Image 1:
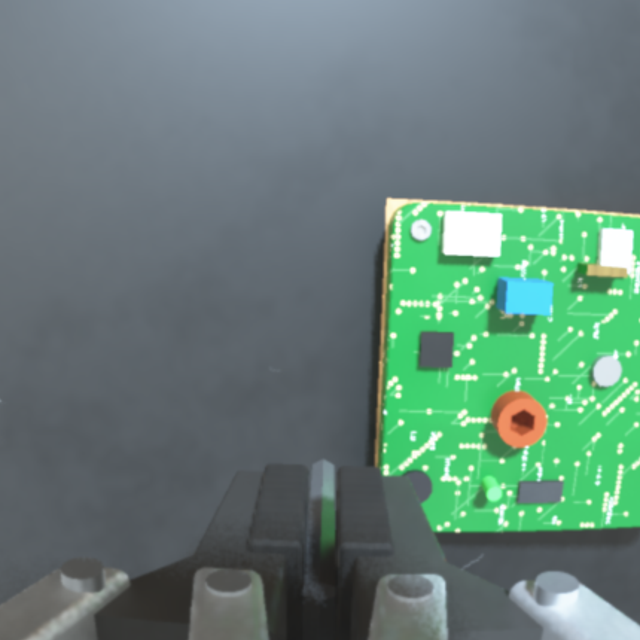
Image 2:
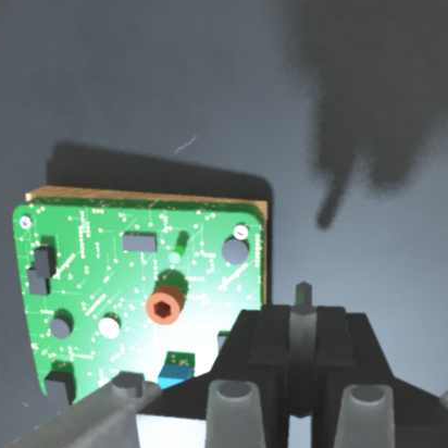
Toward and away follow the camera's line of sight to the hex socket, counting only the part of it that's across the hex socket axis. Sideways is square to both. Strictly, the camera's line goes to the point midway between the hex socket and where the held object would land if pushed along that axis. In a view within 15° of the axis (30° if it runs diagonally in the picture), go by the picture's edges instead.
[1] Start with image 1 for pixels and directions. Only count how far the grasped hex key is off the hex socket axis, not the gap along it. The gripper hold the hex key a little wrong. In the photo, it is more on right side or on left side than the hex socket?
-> Left side

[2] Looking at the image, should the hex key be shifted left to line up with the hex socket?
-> No
